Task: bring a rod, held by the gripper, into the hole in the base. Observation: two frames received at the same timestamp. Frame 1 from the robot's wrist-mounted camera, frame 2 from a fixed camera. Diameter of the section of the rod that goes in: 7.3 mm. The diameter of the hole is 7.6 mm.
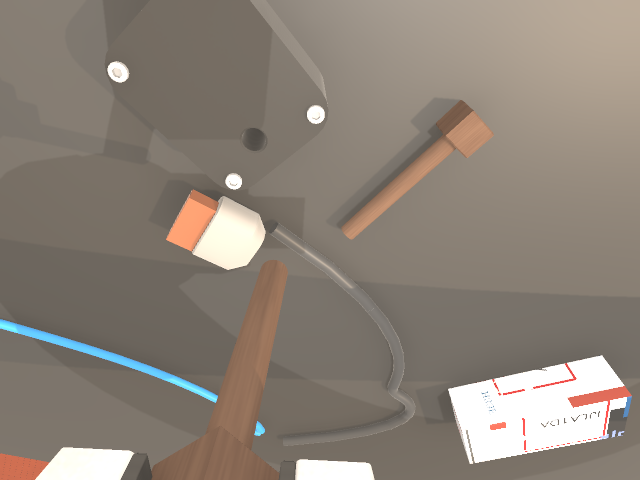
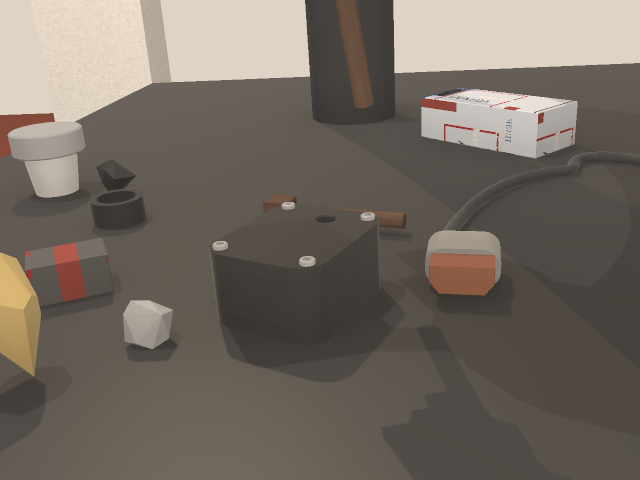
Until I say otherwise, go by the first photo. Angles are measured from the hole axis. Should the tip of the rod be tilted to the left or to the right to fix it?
The tip should be tilted to the left.

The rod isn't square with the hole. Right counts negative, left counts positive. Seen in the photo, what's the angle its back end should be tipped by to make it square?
-5.9°

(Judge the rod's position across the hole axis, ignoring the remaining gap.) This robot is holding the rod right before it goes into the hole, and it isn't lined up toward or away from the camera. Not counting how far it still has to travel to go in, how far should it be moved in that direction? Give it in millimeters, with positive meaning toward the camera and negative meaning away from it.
+19.0 mm

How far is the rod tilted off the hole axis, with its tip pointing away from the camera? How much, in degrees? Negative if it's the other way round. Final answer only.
9.3

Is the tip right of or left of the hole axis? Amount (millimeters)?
Right, 11.7 mm

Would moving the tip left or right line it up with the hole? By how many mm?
Left, 11.7 mm

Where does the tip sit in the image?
[274, 271]

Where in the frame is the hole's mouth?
[253, 140]

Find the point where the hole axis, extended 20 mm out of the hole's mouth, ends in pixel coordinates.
[246, 167]

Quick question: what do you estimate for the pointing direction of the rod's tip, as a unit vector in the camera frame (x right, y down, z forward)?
[0.03, -0.43, 0.90]

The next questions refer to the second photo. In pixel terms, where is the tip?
[364, 104]

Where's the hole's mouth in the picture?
[325, 218]

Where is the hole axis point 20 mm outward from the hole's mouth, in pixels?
[322, 168]

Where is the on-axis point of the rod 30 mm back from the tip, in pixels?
[350, 24]

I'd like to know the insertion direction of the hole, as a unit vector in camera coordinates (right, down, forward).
[0.06, 0.93, 0.37]

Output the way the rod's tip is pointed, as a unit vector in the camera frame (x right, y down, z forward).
[0.20, 0.85, 0.48]

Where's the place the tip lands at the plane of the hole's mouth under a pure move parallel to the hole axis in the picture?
[367, 203]

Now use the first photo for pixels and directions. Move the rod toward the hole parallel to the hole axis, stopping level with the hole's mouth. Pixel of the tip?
[280, 197]
